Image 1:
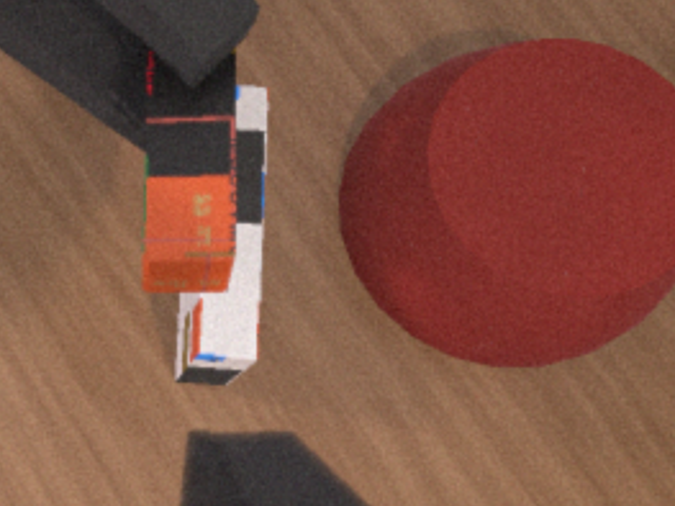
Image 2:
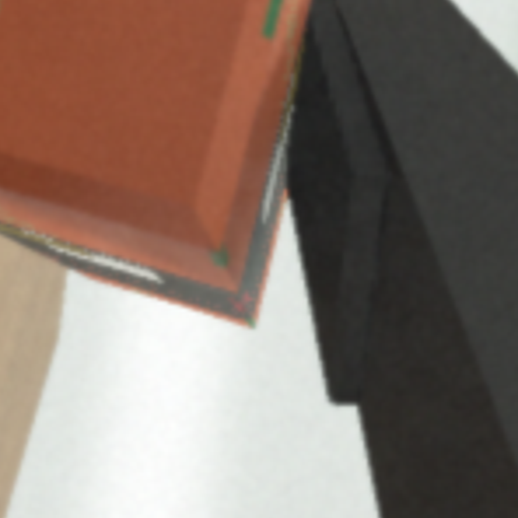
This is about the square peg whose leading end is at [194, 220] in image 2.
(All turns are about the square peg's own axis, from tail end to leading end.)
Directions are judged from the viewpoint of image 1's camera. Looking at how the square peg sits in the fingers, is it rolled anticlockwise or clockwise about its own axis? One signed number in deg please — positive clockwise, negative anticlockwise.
-17.5
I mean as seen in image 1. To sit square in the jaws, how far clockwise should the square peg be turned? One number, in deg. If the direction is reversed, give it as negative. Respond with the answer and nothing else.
+17.5
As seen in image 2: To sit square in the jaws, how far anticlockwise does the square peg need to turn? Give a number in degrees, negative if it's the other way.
+17.5
